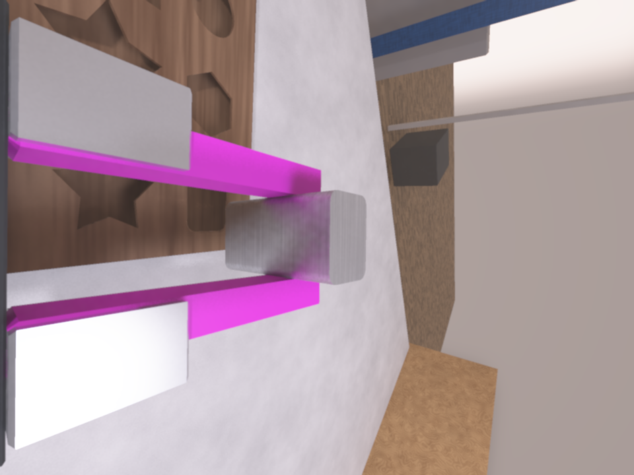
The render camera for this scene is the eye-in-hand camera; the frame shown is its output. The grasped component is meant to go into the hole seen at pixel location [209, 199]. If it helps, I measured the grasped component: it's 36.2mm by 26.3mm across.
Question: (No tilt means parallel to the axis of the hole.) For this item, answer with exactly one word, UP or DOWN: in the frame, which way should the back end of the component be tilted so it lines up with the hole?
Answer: DOWN
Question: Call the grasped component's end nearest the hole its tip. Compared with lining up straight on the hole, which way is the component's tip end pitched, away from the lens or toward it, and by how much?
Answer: Away from the lens, 10.7°
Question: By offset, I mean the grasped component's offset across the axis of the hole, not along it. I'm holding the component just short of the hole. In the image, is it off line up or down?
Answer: down
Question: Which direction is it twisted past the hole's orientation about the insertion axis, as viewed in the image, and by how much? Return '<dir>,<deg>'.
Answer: clockwise,2.4
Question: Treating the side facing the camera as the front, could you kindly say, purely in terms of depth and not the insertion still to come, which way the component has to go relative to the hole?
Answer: Toward the back
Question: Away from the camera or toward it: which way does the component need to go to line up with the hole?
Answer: away
